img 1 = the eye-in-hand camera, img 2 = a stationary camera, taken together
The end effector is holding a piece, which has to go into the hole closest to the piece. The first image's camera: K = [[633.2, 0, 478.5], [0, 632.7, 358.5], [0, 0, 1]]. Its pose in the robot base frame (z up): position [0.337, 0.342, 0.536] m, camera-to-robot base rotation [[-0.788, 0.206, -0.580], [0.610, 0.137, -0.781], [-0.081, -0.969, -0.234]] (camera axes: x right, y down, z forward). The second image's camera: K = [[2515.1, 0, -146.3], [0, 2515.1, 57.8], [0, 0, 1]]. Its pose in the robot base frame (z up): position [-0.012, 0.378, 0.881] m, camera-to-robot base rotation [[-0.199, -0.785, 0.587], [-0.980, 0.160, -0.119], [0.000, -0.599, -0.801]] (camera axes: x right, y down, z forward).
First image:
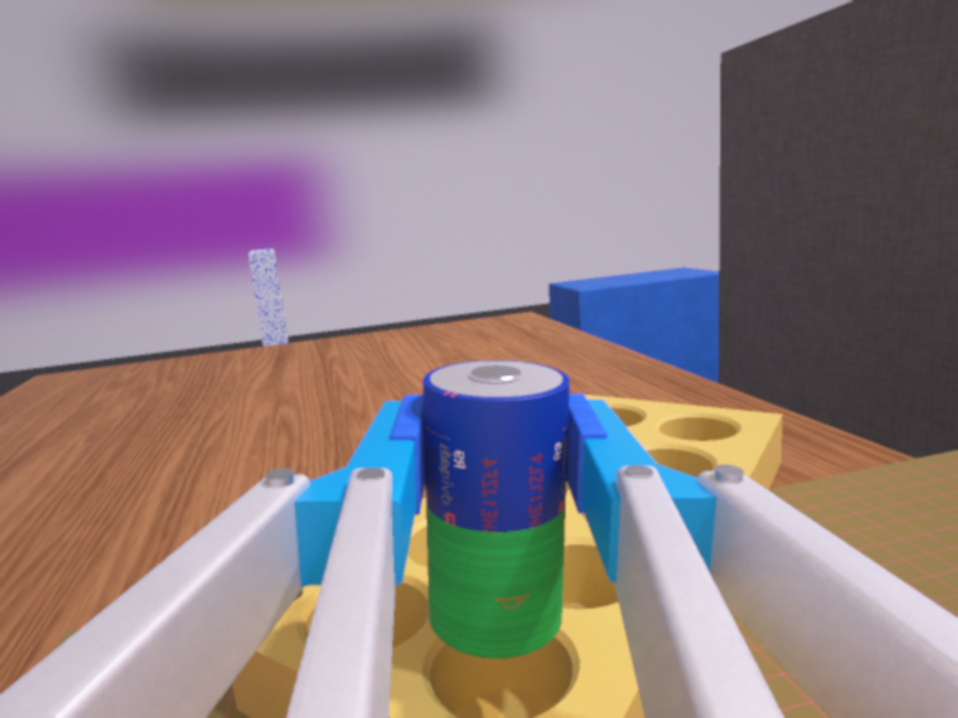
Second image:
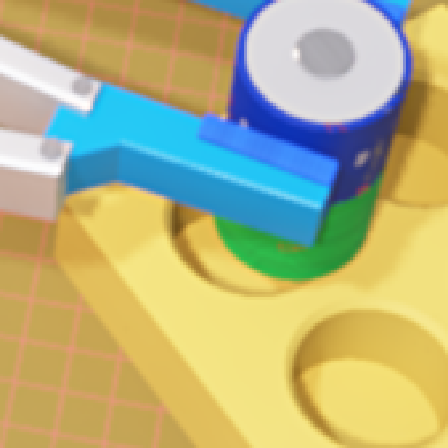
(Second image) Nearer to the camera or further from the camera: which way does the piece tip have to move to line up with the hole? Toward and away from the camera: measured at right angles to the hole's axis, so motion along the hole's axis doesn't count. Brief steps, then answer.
The second image: tip at (290, 213), hole at (251, 221)
The first image: tip at (495, 613), hole at (500, 661)
Let g be the gap along the axis, d the offset away from the second image's camera, and s the offset to the right in the second image
s ≈ 7.5 mm
In the second image it looks 3.6 mm out along the axis: 0.56 g + 0.83 d - 0.01 s = 3.6
In the first image it looks 10.8 mm out along the axis: 0.78 g - 0.09 d + 0.62 s = 10.8
Solving: g = 7.8 mm, d = -0.8 mm
Final answer: further
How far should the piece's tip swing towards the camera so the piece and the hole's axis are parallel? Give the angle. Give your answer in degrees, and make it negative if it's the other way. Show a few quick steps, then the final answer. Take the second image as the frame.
If it were straight, the piece would be seen about 35° from end-on
It's seen about 30° from end-on
Its tail end leans 35 - 30 = 5° nearer to the camera, so its tip points further from the camera
Final answer: 5
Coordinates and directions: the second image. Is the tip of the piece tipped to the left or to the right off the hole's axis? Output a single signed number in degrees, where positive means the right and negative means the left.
1
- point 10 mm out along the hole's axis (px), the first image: (497, 625)
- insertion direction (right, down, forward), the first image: [0.08, 0.97, 0.23]
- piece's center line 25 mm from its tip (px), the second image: (303, 152)
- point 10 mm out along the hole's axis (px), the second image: (257, 195)
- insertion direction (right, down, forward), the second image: [0.00, 0.60, 0.80]
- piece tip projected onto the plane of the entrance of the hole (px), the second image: (285, 233)
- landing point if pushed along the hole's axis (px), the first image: (497, 640)
